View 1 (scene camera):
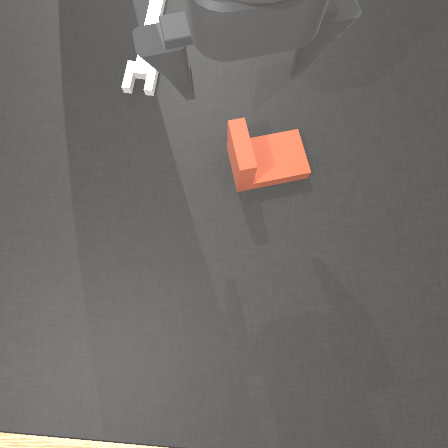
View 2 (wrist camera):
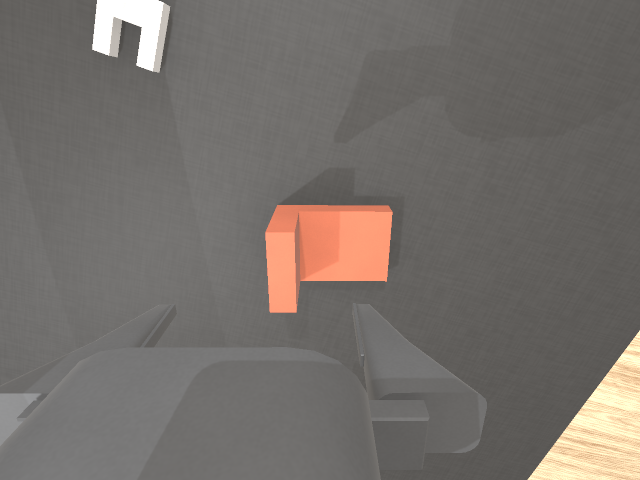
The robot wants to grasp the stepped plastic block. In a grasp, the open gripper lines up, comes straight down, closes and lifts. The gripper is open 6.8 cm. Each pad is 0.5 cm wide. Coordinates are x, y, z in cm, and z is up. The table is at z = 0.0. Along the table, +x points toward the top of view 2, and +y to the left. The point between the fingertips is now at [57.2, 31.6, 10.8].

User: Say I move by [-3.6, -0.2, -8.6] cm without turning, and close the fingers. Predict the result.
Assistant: It's held firmly, and lifts cleanly.

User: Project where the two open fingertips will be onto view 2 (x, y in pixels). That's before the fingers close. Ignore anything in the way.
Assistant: [238, 285] and [343, 284]

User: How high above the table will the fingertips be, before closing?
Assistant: 2.2 cm

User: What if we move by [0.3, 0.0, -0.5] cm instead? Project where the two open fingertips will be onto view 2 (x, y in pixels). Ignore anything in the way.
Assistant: [179, 295] and [351, 295]

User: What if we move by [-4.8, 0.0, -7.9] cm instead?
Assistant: [234, 306] and [340, 305]

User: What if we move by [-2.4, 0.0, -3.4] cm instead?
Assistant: [209, 312] and [345, 312]

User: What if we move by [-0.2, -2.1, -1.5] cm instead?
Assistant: [240, 293] and [399, 292]
